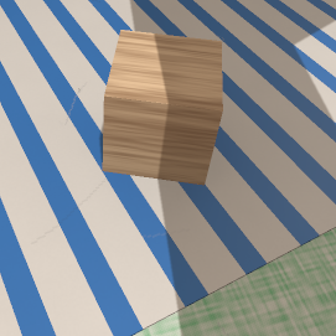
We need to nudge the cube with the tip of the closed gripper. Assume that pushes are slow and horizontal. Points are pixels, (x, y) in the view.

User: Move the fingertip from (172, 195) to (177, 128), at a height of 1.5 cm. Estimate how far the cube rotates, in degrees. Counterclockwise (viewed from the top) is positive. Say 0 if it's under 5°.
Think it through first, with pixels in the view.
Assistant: In the view, it goes mostly up.
The center of mass is at (161, 106). Projected to the push's height, it's at (161, 111).
The push's line passes right of the center of mass.
Pushing up, right of the center of mass, turns it counterclockwise.
Answer: 21
